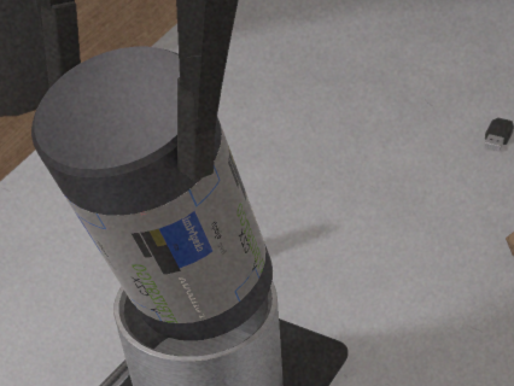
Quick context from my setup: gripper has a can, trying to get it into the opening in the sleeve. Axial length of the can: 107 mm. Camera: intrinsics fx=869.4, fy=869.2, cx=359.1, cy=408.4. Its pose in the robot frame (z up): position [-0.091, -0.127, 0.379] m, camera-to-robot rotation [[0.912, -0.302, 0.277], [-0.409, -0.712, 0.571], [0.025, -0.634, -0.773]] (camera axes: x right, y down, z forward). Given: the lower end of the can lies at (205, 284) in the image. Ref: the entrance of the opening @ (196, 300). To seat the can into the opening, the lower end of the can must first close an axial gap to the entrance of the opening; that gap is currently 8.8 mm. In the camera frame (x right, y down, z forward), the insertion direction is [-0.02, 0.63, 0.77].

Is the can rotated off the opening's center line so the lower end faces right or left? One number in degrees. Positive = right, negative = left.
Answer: +12
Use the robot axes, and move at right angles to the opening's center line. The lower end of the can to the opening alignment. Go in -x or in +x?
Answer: -x
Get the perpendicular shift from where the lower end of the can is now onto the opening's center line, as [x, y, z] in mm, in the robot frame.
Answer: [-5.4, 0.1, 0.0]
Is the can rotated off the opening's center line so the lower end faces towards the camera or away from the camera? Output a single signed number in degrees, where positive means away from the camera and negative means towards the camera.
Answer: +8
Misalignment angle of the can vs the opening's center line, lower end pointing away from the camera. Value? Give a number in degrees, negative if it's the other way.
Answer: +8
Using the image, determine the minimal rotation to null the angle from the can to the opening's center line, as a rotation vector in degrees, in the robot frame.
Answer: [-5, 13, 0]
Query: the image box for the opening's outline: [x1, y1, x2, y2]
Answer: [123, 253, 267, 353]
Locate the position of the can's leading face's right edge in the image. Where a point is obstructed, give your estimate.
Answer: (268, 266)
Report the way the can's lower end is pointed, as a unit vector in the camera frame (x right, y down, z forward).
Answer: [0.15, 0.48, 0.87]
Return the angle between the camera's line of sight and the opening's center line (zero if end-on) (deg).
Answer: 47
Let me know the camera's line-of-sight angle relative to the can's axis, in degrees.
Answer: 41
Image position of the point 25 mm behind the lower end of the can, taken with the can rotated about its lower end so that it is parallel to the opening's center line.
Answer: (198, 242)
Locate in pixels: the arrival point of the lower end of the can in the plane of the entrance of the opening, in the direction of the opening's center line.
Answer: (207, 297)
